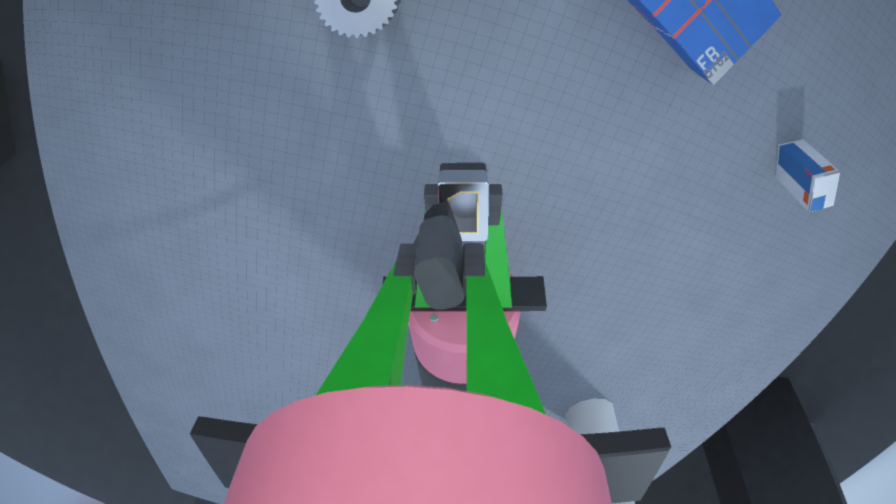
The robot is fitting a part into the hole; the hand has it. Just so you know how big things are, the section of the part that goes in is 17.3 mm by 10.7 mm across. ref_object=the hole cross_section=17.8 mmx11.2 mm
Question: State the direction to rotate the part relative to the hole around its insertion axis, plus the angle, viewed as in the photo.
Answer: clockwise, 17°

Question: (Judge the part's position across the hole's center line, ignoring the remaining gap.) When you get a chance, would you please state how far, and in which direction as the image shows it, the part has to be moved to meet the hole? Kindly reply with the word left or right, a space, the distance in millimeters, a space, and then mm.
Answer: right 8.3 mm

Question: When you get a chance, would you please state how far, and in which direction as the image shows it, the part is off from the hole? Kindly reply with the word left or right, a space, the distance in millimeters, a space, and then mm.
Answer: left 8.3 mm

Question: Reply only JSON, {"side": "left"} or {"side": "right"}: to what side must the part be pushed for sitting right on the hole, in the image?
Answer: {"side": "right"}
